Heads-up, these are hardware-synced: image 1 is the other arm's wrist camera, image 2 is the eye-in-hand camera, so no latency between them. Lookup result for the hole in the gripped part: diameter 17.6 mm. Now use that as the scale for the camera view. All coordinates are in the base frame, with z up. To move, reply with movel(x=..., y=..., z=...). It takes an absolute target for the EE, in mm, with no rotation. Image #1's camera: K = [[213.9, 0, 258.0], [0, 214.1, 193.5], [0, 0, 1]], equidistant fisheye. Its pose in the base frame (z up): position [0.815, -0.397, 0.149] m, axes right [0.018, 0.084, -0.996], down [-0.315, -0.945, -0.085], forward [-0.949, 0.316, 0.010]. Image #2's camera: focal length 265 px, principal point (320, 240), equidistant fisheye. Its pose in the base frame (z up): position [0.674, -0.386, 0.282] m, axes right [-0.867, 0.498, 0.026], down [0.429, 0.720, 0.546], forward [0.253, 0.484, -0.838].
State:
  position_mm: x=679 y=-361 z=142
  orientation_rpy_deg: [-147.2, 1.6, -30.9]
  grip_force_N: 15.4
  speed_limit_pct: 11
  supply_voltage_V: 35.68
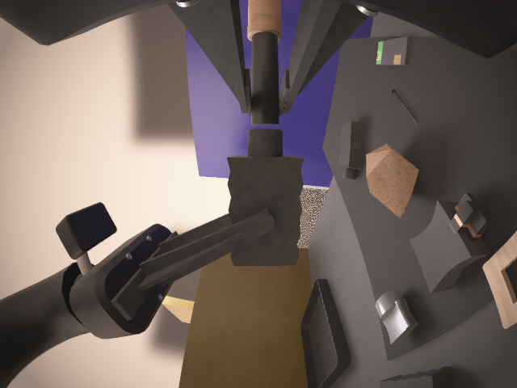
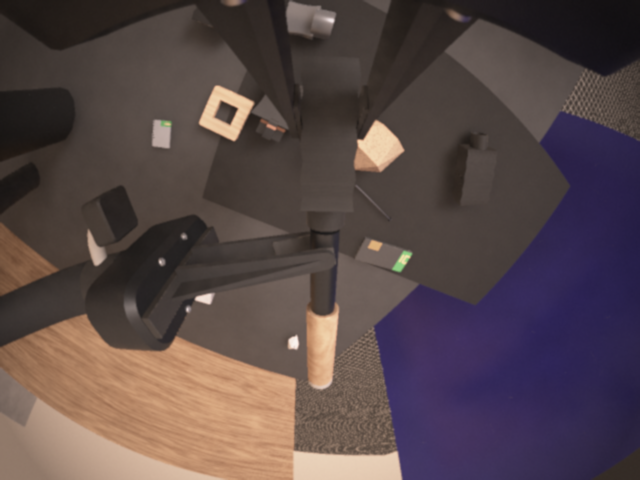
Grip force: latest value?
15.4 N
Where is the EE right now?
x=679 y=-361 z=142
